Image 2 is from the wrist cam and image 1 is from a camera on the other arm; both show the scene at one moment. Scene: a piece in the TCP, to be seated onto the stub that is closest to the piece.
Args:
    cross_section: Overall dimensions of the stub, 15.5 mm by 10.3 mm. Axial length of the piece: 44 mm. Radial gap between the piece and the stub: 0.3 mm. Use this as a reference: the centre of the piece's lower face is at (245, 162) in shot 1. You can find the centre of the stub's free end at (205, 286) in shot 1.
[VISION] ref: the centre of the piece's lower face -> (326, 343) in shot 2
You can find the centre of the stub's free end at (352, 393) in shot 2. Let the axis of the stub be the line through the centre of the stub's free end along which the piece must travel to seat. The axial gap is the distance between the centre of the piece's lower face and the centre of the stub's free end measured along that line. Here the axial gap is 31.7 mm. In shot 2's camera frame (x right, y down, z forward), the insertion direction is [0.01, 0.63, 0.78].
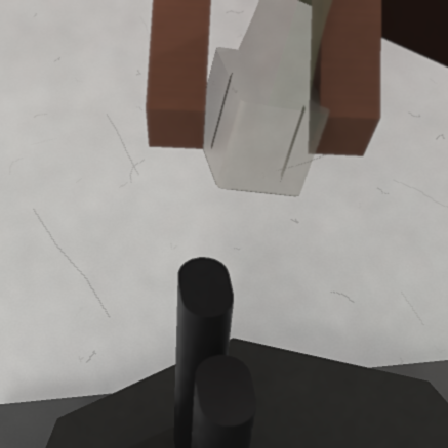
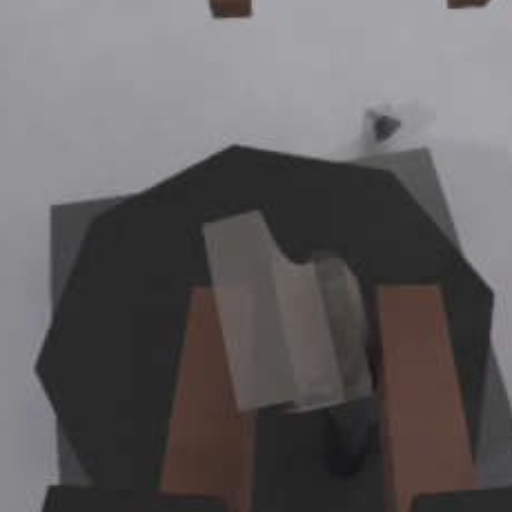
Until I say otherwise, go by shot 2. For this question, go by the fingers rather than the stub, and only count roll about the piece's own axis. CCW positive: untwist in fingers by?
-12°

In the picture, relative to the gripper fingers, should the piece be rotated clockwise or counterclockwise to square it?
It should be rotated clockwise.

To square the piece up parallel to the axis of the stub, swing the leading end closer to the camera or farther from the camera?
closer

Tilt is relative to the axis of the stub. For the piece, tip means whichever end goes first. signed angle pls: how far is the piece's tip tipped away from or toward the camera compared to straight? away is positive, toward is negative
+15°

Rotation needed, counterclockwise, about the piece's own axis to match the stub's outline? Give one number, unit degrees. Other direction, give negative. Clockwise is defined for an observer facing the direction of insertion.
-1

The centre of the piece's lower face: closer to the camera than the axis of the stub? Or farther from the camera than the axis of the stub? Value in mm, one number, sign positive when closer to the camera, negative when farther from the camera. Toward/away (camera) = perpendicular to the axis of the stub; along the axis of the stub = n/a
0.9

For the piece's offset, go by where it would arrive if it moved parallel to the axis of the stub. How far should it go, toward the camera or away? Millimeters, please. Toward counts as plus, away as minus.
-0.9 mm

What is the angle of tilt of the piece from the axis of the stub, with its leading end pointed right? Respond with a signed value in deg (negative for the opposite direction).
9

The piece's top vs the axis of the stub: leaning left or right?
left

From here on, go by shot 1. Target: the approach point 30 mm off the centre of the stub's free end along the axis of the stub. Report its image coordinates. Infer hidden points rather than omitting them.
(213, 170)

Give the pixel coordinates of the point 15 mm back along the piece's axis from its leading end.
(271, 77)

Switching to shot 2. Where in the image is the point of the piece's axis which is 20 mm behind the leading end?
(299, 331)

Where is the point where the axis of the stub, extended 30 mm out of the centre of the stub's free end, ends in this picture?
(359, 344)

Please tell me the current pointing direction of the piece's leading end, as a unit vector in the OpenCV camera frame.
[0.20, 0.40, 0.89]

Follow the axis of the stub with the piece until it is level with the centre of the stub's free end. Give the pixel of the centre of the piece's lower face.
(324, 395)

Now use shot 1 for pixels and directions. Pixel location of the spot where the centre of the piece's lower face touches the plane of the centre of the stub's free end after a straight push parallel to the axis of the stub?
(232, 286)
